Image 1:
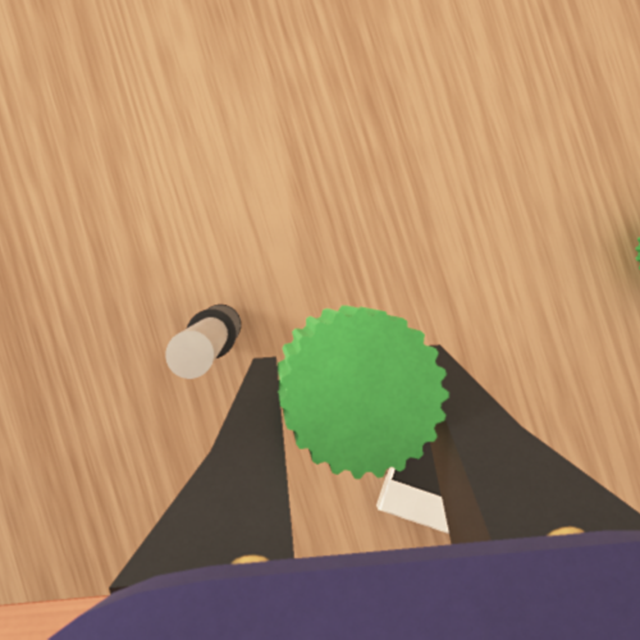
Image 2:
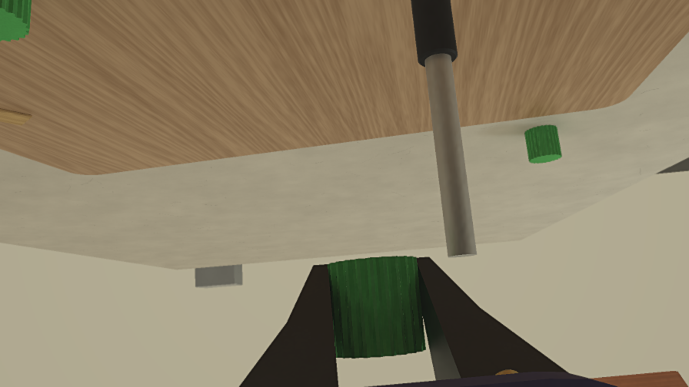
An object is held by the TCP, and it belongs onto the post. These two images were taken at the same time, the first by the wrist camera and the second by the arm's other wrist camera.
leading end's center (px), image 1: [347, 375]
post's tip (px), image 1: [189, 354]
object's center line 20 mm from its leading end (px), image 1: [361, 390]
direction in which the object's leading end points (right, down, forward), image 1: [-0.06, 0.05, 1.00]
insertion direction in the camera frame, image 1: [-0.06, 0.05, 1.00]
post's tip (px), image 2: [462, 255]
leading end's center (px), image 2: [371, 261]
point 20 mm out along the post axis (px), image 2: [471, 327]
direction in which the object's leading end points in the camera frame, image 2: [-0.08, -0.97, 0.22]
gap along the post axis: 0.1 mm
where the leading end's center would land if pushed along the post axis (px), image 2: [371, 260]
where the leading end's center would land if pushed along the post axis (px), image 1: [346, 375]
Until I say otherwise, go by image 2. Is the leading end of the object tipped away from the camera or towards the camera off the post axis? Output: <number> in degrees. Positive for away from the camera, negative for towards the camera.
0
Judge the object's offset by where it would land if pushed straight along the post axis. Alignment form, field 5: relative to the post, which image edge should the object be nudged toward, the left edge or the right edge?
Right edge
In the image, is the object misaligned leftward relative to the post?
Yes
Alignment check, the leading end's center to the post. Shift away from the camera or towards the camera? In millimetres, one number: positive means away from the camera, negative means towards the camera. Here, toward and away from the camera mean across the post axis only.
10.6
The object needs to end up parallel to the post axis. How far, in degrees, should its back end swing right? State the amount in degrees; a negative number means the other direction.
0
